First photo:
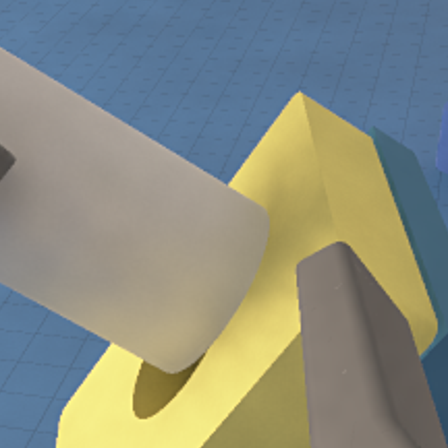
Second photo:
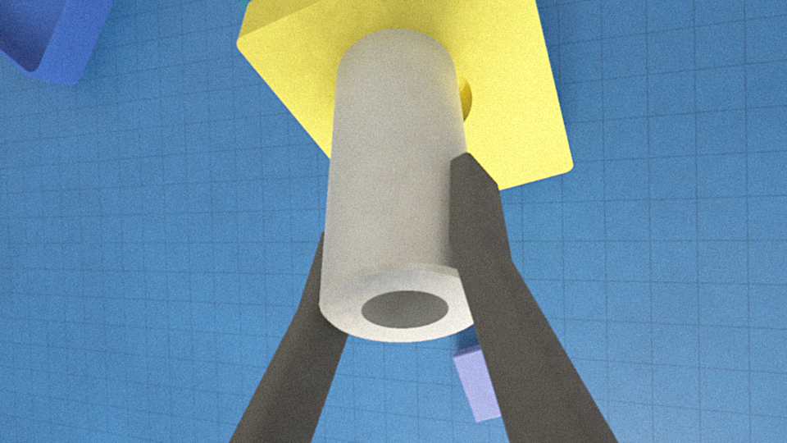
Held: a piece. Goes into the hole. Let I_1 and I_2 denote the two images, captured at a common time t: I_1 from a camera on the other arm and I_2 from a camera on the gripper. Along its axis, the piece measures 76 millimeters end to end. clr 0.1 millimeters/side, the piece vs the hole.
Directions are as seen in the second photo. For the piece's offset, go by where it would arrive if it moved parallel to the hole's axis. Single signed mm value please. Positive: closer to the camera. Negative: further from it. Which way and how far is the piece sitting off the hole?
9.9
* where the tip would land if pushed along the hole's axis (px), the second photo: (396, 81)
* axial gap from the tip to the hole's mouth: 0.6 mm
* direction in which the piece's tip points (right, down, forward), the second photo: [-0.03, -0.81, 0.58]
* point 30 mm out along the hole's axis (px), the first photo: (51, 264)
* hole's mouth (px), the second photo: (415, 105)
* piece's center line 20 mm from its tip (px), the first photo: (125, 240)
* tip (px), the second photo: (396, 82)
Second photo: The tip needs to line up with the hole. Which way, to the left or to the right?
right
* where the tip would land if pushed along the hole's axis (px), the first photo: (214, 291)
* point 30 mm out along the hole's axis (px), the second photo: (418, 176)
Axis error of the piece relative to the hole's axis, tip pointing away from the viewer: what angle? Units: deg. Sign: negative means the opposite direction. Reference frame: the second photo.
1
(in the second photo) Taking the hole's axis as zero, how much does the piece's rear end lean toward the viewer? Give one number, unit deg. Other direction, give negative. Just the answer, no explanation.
1
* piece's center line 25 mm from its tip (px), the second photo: (398, 140)
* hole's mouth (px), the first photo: (181, 337)
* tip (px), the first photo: (211, 289)
